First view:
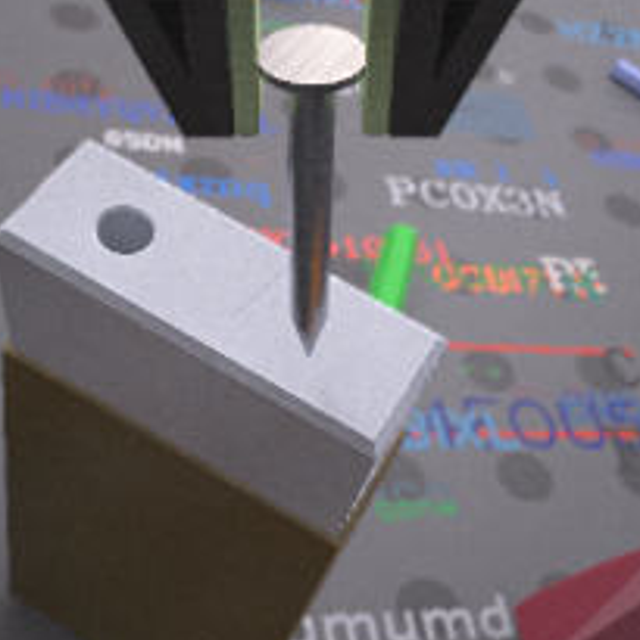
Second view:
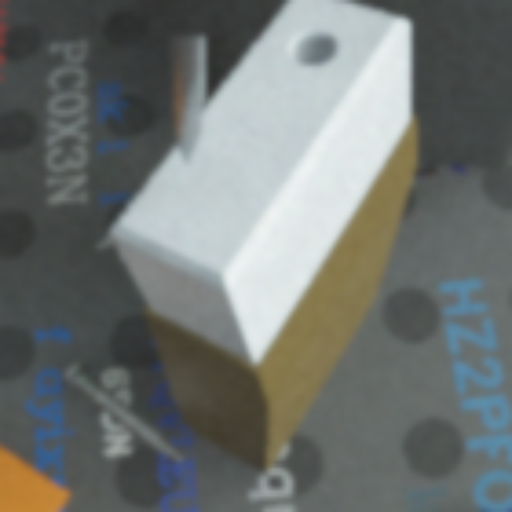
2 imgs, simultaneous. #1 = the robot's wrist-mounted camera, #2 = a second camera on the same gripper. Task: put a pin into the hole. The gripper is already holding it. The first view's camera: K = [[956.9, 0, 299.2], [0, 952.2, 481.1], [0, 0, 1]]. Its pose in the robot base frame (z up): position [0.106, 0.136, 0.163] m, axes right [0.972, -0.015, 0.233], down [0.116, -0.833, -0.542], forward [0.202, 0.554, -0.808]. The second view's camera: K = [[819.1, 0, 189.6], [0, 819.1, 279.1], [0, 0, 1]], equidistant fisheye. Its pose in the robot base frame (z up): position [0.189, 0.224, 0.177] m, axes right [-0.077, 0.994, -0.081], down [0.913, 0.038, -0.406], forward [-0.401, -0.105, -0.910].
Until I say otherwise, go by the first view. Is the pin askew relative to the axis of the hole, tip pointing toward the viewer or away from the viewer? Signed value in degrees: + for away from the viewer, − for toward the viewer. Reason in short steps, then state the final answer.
If it were straight, the pin would be seen about 35° from end-on
It's seen about 45° from end-on
Its back end leans 45 - 35 = 10° away from the viewer, so its tip points toward the viewer
Answer: -10
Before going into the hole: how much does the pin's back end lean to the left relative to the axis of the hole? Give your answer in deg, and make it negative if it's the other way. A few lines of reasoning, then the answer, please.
Tip at (308, 354)
30 mm back along its center line: (311, 128)
If it were straight, that would be at (363, 175)
The difference has a component of 53.9 px to the left
At about 10.76 px/mm, that's 53.9 / 10.76 = 5.0 mm
Its back end leans asin(5.0 / 30) = 10° that way, so its tip points to the right
Answer: 10
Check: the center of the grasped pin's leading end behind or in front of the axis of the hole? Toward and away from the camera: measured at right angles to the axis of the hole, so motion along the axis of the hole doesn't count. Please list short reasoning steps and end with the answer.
The first view: tip at (308, 354), hole at (124, 229)
The second view: tip at (187, 162), hole at (313, 48)
Let g be the gap along the axis, d the offset away from the first view's camera, and s the offset to the right in the first view
s ≈ 24.1 mm
In the first view it looks -13.6 mm out along the axis: 0.64 g + 0.76 d - 0.11 s = -13.6
In the second view it looks -19.7 mm across the axis (right is positive): 0.99 d - 0.15 s = -19.7
Solving: g = 2.2 mm, d = -16.2 mm
Answer: in front
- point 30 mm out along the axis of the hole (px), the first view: (123, 27)
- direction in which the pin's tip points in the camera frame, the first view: [0.00, 0.60, 0.80]
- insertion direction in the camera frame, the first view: [-0.16, 0.43, 0.89]
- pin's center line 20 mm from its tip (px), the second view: (186, 49)
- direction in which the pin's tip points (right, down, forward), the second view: [0.00, 0.60, 0.80]
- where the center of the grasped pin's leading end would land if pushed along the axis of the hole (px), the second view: (190, 172)
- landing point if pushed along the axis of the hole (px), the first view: (305, 365)
